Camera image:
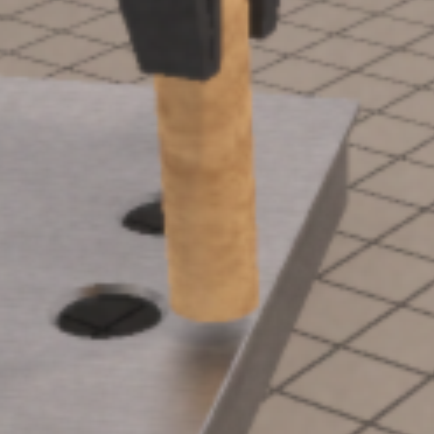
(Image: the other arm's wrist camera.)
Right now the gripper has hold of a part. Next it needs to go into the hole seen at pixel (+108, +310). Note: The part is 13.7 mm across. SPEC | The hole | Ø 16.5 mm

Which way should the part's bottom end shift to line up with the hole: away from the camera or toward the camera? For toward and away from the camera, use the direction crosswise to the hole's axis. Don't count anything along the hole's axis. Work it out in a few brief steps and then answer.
Tip at (214, 301), hole at (108, 310)
Gap along the axis ≈ 4.3 mm
Pushed straight in, it lands at (216, 326)
Its miss has a component of 22.4 px toward the camera
Scale that way ≈ 2.95 px/mm
Offset = 22.4 / 2.95 = 7.6 mm
Answer: Away

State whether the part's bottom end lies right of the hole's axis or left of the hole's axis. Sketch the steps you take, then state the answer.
Tip at (214, 301), hole at (108, 310)
Gap along the axis ≈ 4.3 mm
Pushed straight in, it lands at (216, 326)
Its miss has a component of 106.4 px right
Scale that way ≈ 6.42 px/mm
Offset = 106.4 / 6.42 = 16.6 mm
Answer: Right

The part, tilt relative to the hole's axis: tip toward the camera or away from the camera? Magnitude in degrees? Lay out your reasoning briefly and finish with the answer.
Tip at (214, 301)
30 mm back along its center line: (204, 113)
If it were straight, that would be at (204, 113)
The difference has a component of 0.0 px toward the camera
At about 2.57 px/mm, that's 0.0 / 2.57 = 0.0 mm
Its rear end leans asin(0.0 / 30) = 0° that way
Answer: 0 deg
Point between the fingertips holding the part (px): (209, 50)
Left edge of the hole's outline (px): (55, 313)
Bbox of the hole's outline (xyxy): [55, 286, 160, 334]
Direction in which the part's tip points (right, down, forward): [-0.01, 0.81, 0.59]
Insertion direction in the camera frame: [-0.01, 0.81, 0.59]
